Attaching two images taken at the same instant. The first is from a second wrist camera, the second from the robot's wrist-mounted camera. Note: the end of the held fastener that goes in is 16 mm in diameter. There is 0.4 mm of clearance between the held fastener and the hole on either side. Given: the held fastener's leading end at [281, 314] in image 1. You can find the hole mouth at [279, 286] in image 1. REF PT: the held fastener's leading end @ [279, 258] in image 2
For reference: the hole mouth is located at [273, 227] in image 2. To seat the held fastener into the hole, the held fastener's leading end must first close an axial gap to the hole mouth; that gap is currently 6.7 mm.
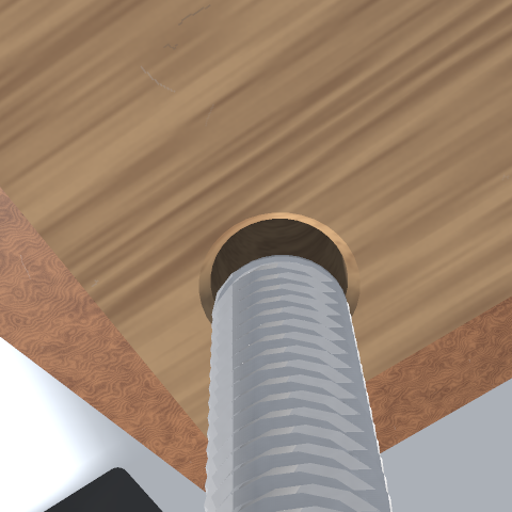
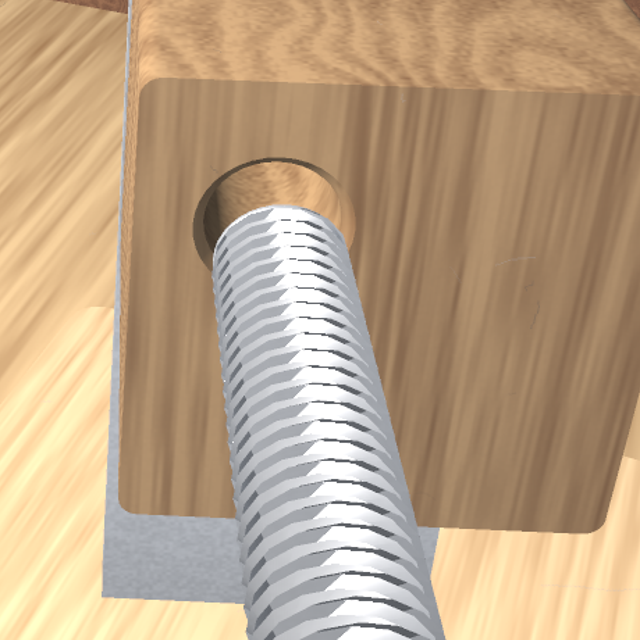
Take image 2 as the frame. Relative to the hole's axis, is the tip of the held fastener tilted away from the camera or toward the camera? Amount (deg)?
1° toward
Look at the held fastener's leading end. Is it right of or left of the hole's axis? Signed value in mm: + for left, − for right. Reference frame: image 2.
0
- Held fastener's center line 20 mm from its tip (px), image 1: [289, 414]
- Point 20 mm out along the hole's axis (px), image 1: [285, 378]
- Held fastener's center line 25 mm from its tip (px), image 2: [303, 399]
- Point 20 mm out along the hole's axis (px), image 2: [291, 327]
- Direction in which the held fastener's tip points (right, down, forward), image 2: [0.03, -0.47, 0.88]
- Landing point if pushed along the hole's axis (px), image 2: [273, 227]
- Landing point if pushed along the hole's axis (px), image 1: [279, 286]
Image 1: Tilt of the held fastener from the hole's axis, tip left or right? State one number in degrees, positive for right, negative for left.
-1
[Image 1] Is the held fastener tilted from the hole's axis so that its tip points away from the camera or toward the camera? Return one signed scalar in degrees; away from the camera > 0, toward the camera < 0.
1
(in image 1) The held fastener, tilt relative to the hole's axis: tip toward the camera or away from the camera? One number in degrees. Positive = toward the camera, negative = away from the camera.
-1
